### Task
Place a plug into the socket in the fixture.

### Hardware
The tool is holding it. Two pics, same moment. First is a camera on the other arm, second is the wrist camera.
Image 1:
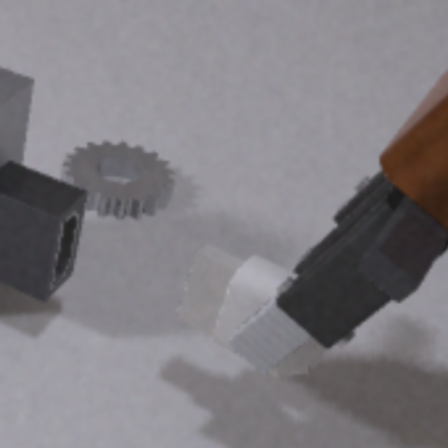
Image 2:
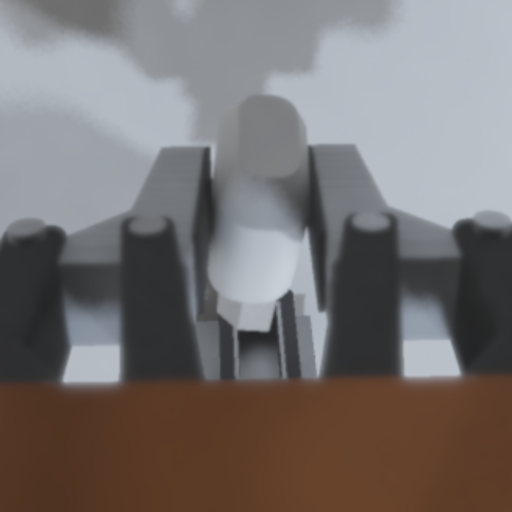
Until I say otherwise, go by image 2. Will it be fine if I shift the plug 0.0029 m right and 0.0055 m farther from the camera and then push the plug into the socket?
No. Swing the plug's tail end 8 degrees left, pivoting on its tip. Turn it 3 degrees counterclockwise, as seen from its tail end. Then make that move, and slide it straight in.
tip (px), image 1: (194, 278)
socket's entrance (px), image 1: (65, 247)
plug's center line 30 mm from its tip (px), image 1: (294, 329)
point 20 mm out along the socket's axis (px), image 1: (128, 274)
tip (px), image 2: (242, 276)
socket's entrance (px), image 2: (259, 349)
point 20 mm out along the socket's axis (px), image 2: (258, 301)
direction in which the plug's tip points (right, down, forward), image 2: [-0.12, 0.66, 0.74]
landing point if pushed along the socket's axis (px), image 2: (246, 371)
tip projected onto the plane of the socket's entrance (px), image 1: (73, 227)

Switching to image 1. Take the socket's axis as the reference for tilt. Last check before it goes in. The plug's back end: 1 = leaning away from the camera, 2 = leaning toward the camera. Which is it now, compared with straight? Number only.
2

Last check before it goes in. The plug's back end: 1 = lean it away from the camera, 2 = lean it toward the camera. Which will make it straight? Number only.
1
